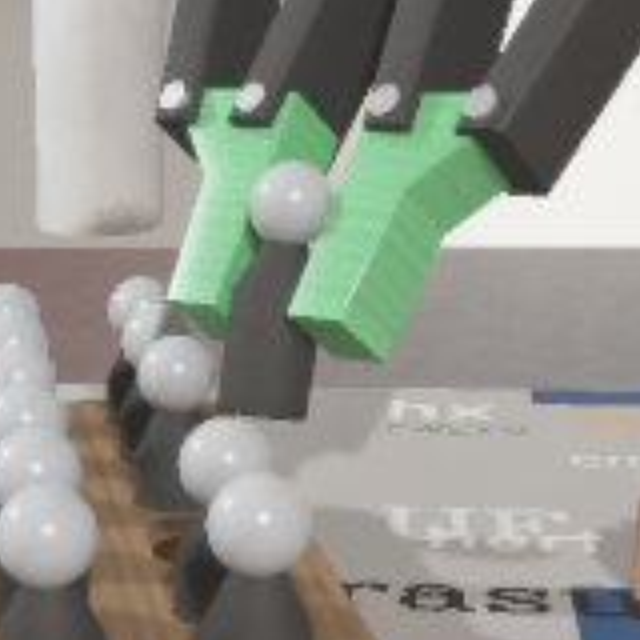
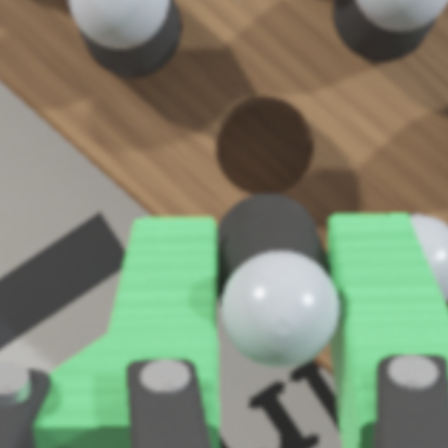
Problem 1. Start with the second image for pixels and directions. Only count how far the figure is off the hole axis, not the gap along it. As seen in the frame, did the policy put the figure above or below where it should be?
Below
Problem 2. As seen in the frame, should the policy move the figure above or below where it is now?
Above
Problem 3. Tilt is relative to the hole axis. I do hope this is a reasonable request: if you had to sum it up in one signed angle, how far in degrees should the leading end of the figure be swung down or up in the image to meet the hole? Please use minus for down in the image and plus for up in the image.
-13°
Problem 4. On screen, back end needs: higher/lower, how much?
Higher, 13°
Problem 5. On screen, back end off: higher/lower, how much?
Lower, 13°
